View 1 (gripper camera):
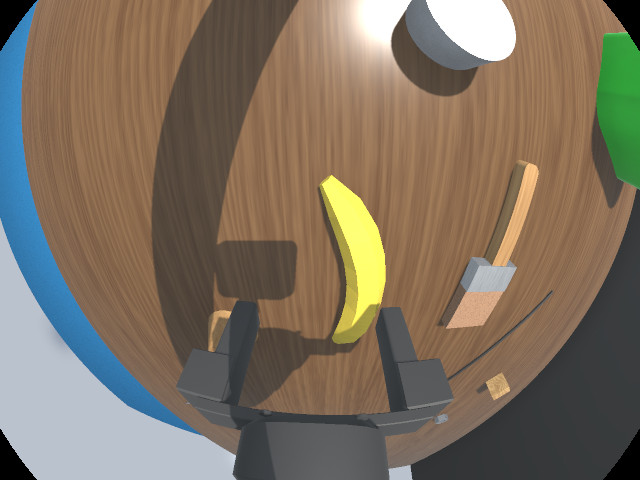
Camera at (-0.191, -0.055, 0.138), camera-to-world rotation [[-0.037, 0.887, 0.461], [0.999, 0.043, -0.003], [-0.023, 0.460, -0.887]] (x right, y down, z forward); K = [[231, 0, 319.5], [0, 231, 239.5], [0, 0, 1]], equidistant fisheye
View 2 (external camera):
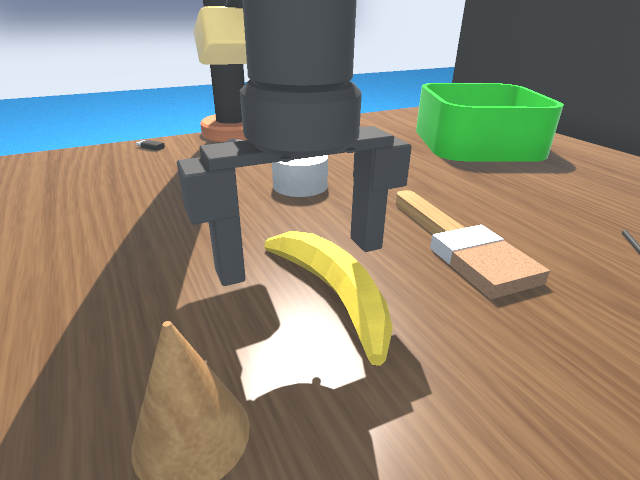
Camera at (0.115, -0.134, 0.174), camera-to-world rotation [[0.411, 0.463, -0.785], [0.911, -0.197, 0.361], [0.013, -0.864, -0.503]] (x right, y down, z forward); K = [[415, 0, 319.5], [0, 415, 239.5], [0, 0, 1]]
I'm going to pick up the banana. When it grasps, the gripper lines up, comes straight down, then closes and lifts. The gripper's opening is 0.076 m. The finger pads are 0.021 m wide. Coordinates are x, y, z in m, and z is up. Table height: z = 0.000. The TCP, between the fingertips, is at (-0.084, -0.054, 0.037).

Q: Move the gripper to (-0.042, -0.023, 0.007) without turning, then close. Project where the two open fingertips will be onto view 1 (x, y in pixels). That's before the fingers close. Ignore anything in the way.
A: (309, 325) and (396, 325)

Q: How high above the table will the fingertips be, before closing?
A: 0.007 m

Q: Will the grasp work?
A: Yes.

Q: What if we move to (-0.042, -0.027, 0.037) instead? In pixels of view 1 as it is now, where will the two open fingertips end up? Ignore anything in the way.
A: (302, 354) and (400, 353)

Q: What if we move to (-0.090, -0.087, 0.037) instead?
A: (210, 301) and (326, 311)

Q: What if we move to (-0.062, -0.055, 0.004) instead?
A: (270, 303) and (365, 307)

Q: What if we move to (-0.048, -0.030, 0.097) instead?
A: (290, 427) and (416, 422)

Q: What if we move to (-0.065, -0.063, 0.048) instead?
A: (246, 343) and (361, 350)

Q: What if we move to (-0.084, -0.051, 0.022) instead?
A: (267, 298) and (378, 302)

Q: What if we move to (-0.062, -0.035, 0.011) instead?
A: (293, 311) and (389, 313)
